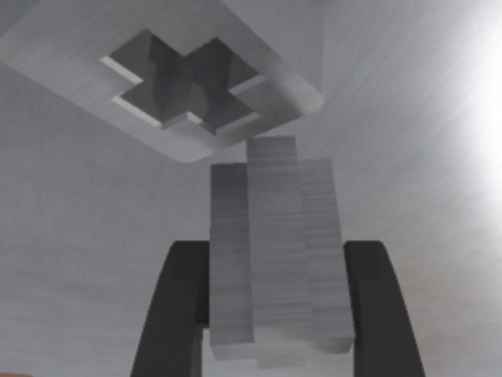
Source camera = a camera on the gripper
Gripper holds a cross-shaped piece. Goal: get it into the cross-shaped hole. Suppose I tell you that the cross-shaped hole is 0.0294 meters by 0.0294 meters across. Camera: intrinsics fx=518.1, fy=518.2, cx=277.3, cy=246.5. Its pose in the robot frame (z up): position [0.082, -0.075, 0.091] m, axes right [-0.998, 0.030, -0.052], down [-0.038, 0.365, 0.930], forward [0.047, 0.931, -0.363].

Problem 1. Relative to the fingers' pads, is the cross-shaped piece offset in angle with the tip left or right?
Left
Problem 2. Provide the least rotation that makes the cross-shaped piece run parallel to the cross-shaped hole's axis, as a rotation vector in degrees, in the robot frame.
[-7, 7, 0]
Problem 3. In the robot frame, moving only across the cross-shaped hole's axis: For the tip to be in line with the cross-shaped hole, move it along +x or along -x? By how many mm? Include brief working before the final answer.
Move right ≈ -20.5 mm, along [-0.99, 0.17, 0.00]
Move farther from the camera ≈ -20.9 mm, along [0.17, 0.99, 0.00]
x: -20.5 × -0.99 + -20.9 × 0.17 = 16.7 mm
Final answer: 16.7 mm +x
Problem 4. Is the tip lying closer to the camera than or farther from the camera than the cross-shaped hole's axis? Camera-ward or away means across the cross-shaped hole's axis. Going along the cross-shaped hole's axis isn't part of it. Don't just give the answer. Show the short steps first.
Tip at (271, 174), cross-shaped hole at (185, 89)
Gap along the axis ≈ 5.6 mm
Pushed straight in, it lands at (272, 154)
Its miss has a component of 53.3 px farther from the camera
Scale that way ≈ 2.56 px/mm
Offset = 53.3 / 2.56 = 20.8 mm
Final answer: Farther
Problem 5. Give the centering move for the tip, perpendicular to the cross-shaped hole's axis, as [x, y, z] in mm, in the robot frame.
[16.8, -24.0, 0.0]
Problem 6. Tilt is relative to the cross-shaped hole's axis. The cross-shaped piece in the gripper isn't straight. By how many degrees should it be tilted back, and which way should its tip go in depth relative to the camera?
8°, tip toward the camera
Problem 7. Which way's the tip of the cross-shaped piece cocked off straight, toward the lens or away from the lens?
Away
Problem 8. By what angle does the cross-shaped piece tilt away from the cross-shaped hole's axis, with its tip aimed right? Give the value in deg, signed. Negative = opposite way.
-5
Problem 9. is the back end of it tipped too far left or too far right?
right
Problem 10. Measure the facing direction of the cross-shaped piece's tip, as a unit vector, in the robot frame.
[0.11, 0.12, -0.99]
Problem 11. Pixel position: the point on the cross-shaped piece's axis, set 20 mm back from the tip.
(275, 247)
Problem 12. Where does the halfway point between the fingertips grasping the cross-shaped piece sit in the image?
(277, 246)
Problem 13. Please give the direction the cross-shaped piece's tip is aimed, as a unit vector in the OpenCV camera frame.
[-0.06, -0.88, 0.47]
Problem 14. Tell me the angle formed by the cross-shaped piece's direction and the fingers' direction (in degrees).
11
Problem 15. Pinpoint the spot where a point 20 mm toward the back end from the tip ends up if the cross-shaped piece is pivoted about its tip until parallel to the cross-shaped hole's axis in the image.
(266, 252)
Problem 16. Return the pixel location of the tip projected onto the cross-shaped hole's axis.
(182, 113)
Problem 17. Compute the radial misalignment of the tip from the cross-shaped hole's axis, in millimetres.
29.3
